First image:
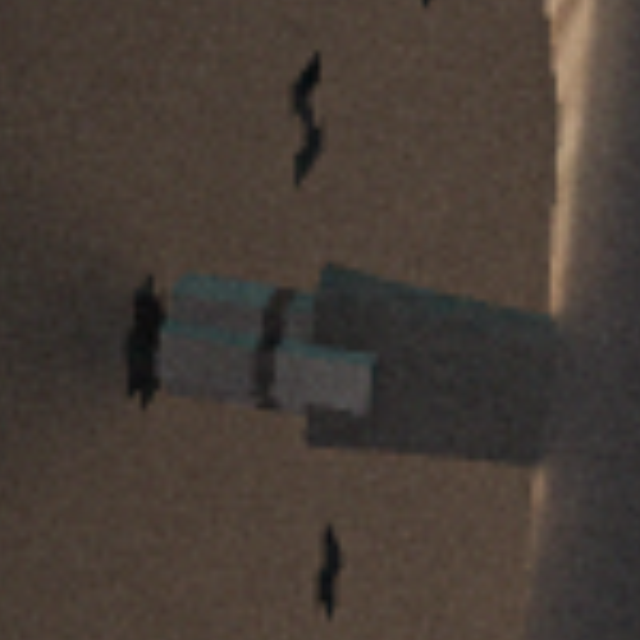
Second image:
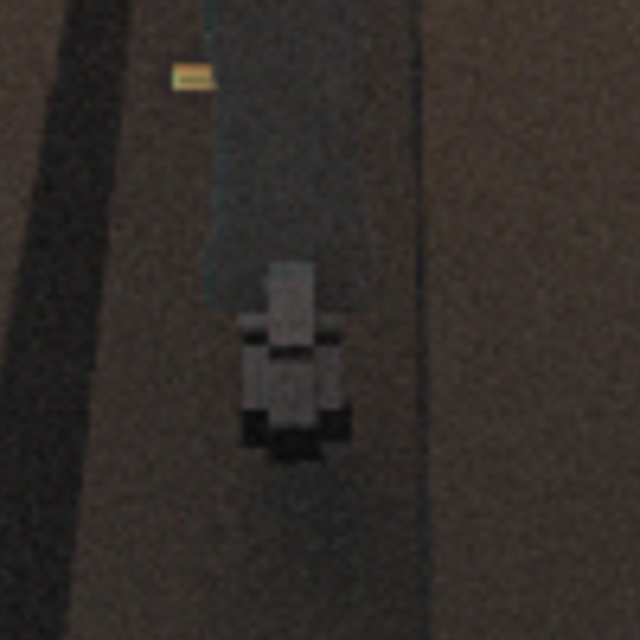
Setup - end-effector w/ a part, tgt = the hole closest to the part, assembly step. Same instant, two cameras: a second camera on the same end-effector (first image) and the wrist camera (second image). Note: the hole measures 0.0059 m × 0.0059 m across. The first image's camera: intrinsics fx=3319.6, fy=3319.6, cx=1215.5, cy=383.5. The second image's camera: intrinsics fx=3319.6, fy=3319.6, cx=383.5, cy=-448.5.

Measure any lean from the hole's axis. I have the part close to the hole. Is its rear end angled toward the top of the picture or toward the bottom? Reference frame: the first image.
Bottom
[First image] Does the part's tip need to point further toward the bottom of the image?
Yes
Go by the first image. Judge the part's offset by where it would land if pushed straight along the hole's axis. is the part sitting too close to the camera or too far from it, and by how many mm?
too far from the camera, 1 mm
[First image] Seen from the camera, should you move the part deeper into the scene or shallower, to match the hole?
Shallower
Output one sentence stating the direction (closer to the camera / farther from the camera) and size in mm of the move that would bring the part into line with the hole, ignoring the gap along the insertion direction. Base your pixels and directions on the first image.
Move it 1 mm closer to the camera.
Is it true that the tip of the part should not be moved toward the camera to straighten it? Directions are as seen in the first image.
Yes
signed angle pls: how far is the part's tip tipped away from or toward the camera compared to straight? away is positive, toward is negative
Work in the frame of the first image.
-3°
